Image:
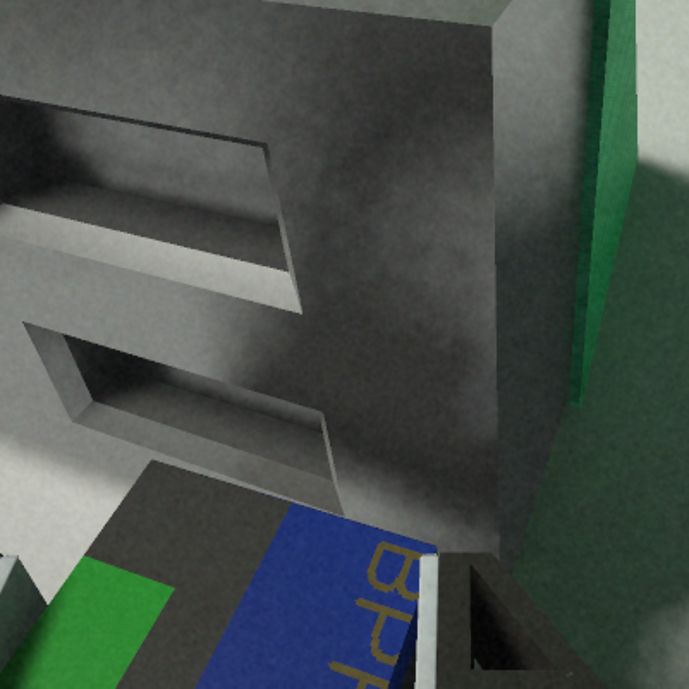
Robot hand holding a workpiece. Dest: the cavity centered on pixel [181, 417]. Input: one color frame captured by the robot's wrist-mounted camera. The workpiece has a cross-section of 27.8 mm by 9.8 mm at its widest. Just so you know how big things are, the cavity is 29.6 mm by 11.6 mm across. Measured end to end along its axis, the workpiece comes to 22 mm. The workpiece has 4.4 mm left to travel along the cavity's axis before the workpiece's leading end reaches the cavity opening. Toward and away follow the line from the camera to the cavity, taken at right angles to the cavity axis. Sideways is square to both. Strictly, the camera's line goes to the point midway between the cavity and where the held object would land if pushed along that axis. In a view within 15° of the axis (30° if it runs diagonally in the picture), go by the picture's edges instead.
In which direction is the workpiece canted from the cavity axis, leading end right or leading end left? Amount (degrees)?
left, 2°
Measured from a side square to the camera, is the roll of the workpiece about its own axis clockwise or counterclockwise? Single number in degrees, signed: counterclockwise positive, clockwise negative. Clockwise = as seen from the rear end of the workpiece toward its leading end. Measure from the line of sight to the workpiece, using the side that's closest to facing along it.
+23
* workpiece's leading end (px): x=295, y=530
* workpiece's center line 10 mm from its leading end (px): x=238, y=641
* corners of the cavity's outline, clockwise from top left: x=44, y=340, x=305, y=421, x=323, y=498, x=80, y=415
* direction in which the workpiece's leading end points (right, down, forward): [0.33, -0.57, 0.75]
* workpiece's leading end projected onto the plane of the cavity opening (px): x=318, y=488
